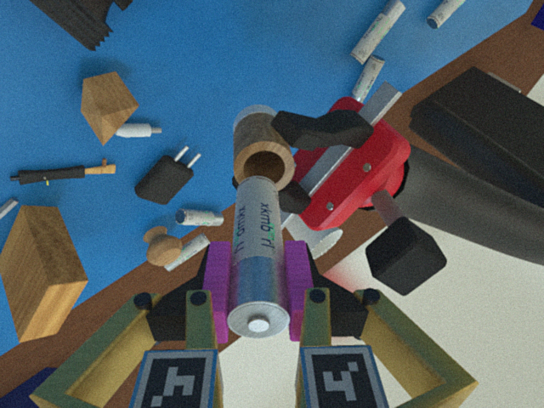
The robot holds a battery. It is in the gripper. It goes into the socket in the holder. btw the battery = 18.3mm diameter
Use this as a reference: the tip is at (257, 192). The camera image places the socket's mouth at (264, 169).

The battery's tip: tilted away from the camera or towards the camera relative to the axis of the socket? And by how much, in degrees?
Away, 1°

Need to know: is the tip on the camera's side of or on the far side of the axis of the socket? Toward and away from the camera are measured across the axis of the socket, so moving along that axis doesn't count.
Far side

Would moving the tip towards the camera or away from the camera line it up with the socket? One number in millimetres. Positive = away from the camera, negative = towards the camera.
-6.6
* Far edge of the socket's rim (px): (266, 186)
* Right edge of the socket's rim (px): (285, 166)
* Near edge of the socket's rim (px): (262, 150)
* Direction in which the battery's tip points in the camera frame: [-0.03, -0.60, 0.80]
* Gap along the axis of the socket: 8.2 mm
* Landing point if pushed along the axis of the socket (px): (256, 182)
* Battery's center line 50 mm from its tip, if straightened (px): (266, 280)
